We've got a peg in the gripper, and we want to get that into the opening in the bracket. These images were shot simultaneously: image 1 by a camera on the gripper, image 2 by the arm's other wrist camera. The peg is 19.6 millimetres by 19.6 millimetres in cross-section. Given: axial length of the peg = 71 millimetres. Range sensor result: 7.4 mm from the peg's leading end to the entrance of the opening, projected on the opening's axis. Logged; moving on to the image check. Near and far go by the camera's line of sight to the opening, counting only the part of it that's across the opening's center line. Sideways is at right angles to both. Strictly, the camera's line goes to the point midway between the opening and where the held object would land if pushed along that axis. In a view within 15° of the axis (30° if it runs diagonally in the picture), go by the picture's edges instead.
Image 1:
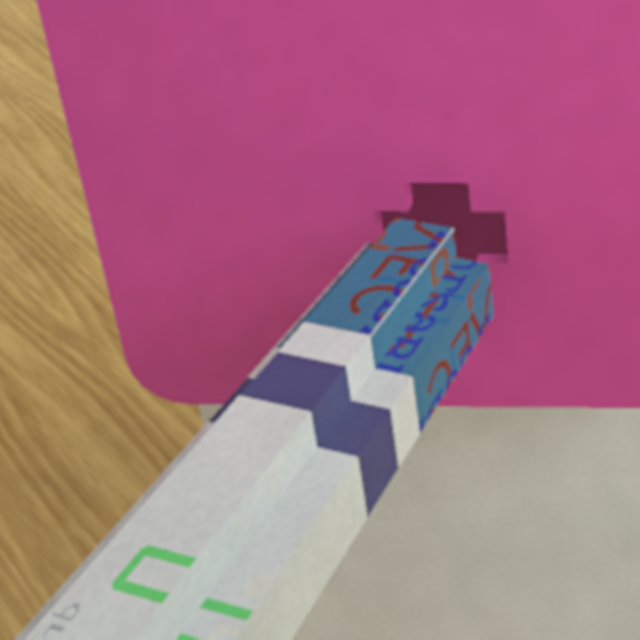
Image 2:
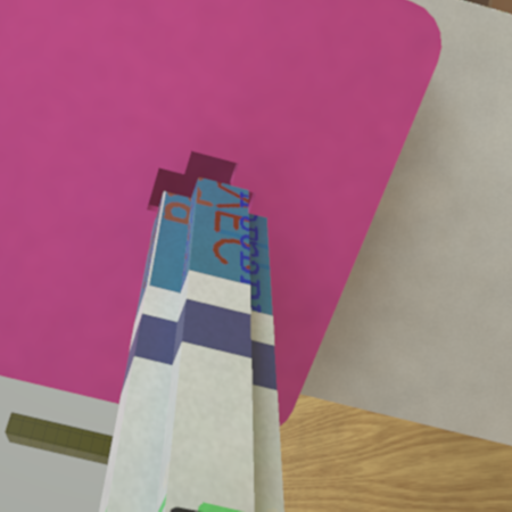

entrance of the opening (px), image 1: (442, 237)
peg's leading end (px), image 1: (430, 278)
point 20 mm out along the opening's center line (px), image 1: (403, 335)
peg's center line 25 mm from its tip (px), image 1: (327, 415)
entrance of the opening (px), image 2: (201, 201)
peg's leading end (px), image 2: (209, 222)
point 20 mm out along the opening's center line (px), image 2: (201, 260)
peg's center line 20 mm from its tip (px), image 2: (202, 313)
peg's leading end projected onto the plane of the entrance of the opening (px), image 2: (208, 203)
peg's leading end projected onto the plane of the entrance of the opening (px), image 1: (443, 245)
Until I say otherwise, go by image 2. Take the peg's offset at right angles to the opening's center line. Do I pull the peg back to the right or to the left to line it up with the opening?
left
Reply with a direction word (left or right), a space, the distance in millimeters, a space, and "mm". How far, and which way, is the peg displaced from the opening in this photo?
right 1.4 mm
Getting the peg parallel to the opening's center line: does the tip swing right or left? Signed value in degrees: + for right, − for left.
-4
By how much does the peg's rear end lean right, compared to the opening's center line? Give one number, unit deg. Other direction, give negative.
-4
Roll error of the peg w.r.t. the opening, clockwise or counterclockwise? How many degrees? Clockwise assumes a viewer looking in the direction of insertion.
1° counterclockwise
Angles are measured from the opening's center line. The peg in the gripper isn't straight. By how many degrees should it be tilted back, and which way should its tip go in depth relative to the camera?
13°, tip away from the camera
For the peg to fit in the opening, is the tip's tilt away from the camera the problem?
No
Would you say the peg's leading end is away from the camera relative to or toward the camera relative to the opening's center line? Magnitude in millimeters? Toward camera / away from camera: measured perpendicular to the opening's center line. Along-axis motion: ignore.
0.4 mm away
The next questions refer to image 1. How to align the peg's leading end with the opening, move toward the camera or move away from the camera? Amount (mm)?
1.3 mm toward
